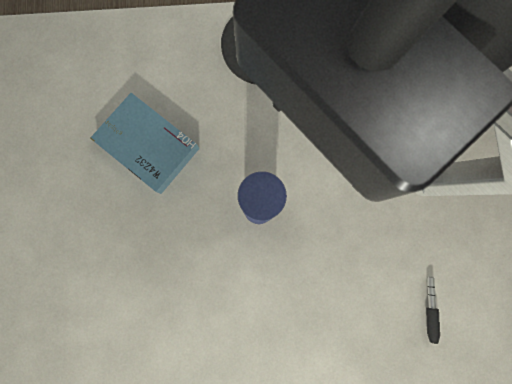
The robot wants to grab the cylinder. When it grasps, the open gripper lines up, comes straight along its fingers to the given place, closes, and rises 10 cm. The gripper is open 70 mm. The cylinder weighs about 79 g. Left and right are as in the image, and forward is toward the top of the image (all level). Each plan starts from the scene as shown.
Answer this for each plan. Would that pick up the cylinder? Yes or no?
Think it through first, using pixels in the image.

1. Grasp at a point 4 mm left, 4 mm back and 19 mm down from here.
Open fingertips: [280, 120] and [345, 186]
Their height above the table: 84 mm
Way in: clear.
Between the pads: nothing. They close 31 mm to the side of it.
Answer: No

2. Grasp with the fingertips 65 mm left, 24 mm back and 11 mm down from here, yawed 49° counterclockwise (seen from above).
Open fingertips: [180, 179] and [277, 175]
Their height above the table: 92 mm
Way in: clear.
The fingers overlap it by 21 mm from their tips.
They only catch its edge, so the first finger pushes it aside.
Answer: No
